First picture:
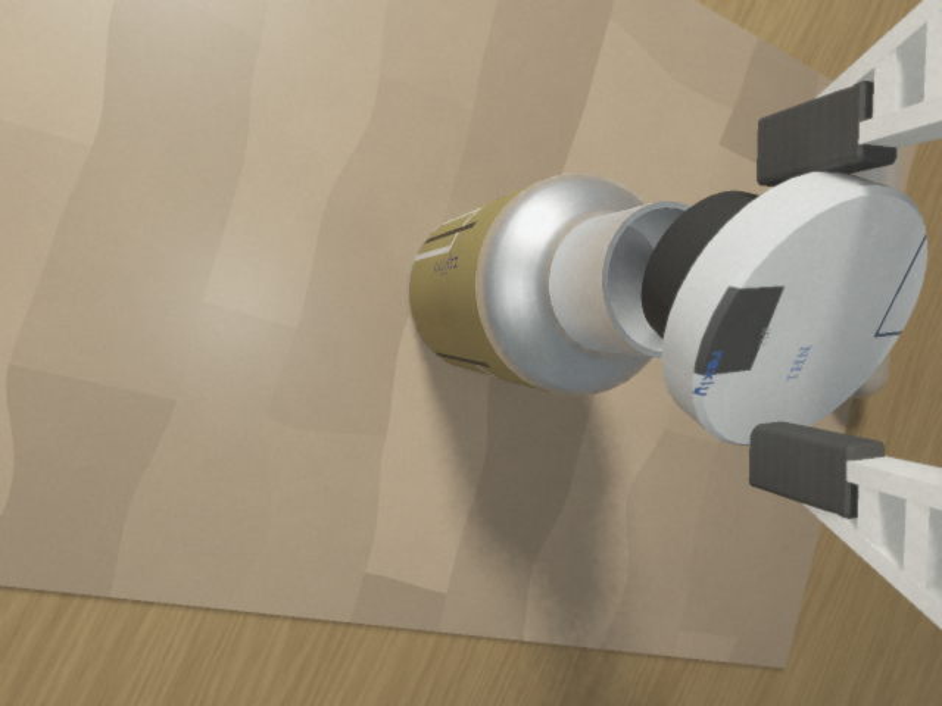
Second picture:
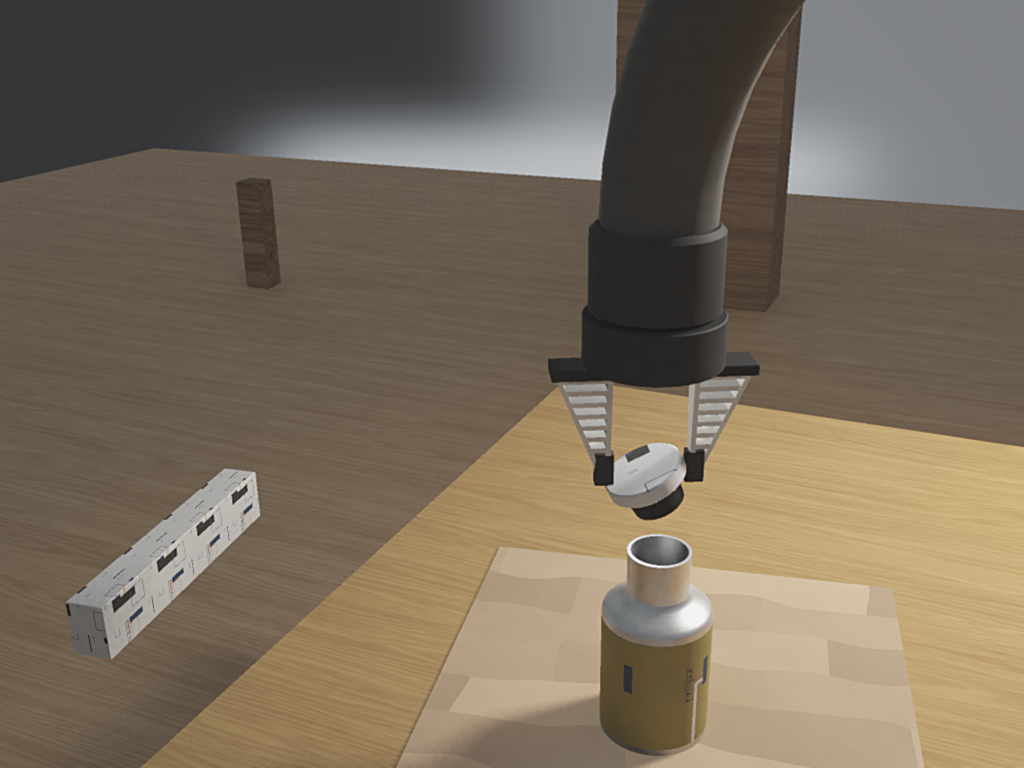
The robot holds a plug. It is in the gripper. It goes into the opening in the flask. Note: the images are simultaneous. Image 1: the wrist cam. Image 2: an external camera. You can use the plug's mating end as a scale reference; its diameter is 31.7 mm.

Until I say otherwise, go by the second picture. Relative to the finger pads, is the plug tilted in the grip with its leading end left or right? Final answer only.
right

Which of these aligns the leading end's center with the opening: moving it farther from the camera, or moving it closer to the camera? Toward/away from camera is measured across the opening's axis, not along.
closer

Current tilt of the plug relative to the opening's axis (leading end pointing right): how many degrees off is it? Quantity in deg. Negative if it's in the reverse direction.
24.4

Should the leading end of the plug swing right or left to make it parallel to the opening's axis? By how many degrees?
24.4° left

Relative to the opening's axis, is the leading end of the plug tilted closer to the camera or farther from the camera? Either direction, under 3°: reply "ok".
farther
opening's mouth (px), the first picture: (669, 280)
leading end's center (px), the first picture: (708, 269)
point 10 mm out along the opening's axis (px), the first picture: (700, 278)
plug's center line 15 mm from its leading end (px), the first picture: (771, 305)
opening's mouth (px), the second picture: (659, 550)
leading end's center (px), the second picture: (659, 502)
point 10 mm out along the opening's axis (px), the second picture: (660, 534)
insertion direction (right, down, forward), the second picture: [0.01, 0.93, 0.37]
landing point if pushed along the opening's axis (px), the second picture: (657, 540)
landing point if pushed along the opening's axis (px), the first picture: (630, 276)

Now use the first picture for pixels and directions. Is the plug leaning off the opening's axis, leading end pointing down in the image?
no

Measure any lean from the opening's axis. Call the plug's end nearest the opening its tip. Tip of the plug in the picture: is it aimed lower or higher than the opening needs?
higher
